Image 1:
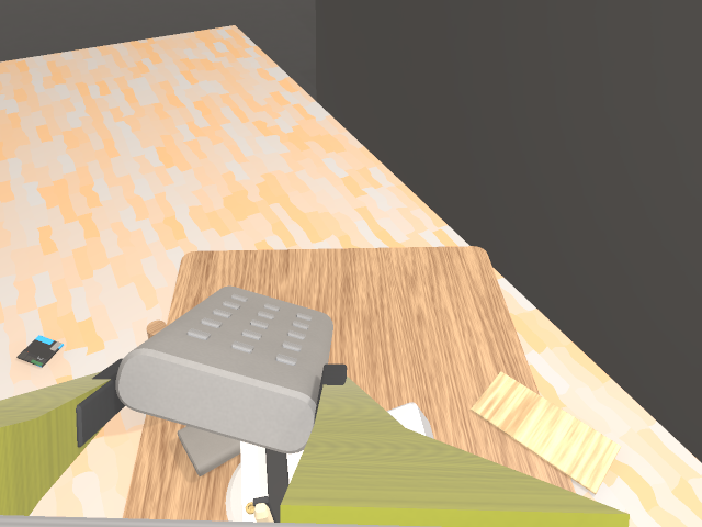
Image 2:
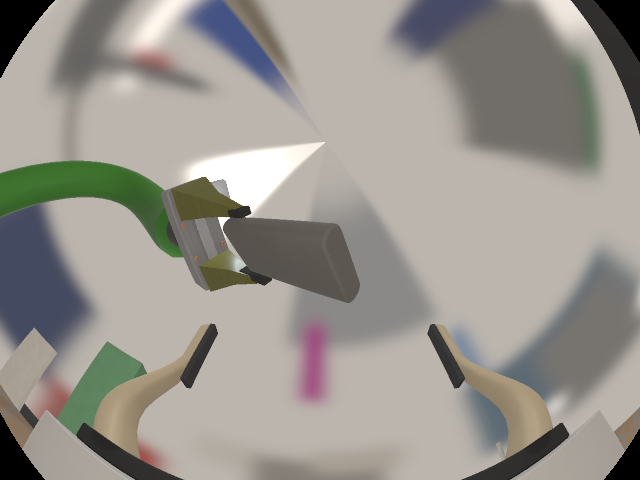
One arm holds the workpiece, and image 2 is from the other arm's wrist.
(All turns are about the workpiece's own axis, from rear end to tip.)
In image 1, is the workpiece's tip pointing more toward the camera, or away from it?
Away

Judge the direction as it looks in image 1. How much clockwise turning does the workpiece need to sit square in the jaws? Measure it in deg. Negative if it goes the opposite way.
-15

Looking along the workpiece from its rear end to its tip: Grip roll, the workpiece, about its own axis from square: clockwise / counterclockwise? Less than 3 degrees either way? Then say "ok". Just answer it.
Clockwise

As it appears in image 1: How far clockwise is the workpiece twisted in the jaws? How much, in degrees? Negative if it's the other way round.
+15

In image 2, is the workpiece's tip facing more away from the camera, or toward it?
Toward
